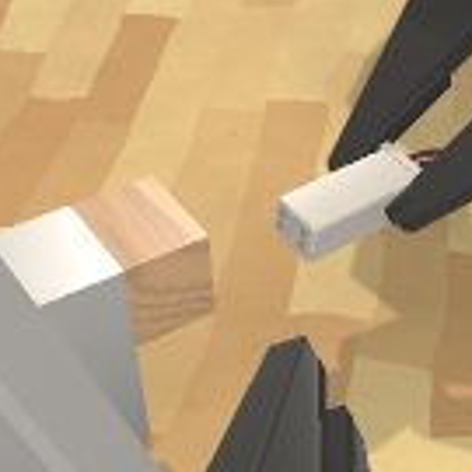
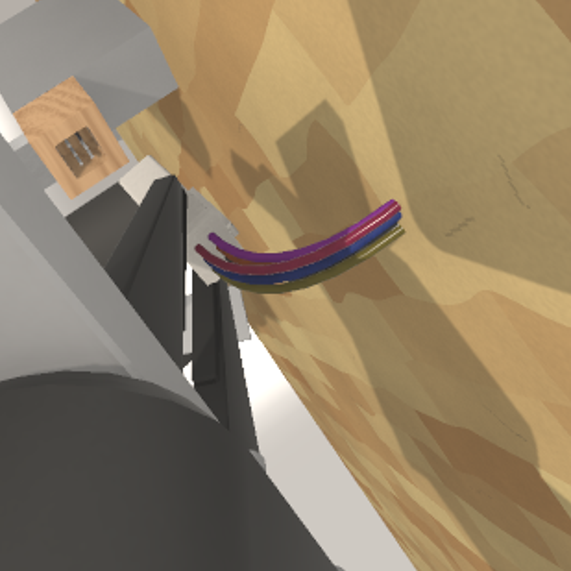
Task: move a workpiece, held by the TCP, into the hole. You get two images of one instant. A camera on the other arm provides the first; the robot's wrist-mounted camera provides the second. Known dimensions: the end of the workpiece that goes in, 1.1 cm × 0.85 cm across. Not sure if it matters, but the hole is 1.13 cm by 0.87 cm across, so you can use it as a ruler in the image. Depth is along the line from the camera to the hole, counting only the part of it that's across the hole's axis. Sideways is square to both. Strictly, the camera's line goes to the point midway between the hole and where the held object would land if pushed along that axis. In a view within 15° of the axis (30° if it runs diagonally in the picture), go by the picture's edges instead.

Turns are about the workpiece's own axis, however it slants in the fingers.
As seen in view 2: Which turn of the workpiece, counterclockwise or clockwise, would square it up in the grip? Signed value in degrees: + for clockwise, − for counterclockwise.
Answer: 7

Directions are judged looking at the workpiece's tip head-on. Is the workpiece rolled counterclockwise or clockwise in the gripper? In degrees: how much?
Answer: clockwise, 7°

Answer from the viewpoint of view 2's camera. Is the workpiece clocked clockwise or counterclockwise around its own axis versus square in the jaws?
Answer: counterclockwise
